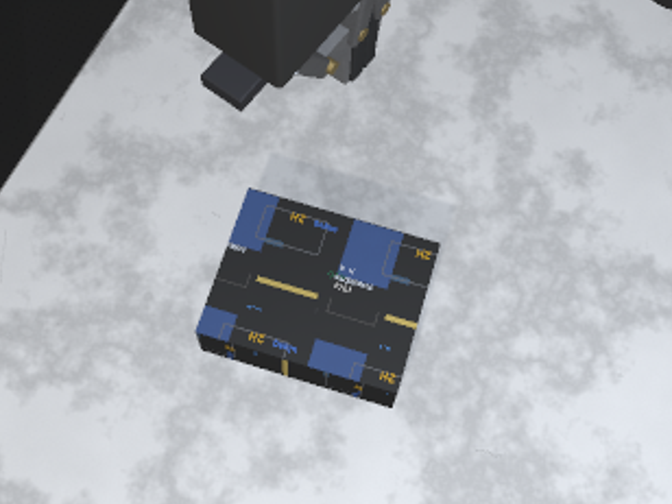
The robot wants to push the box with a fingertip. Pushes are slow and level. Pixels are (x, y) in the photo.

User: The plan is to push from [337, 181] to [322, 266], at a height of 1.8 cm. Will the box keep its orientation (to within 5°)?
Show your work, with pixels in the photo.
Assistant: In the photo, it goes mostly down.
The center of mass is at [319, 297].
The push's line passes through the center of mass.
Pushing down, through the center of mass, slides it with almost no turn.
Answer: Yes
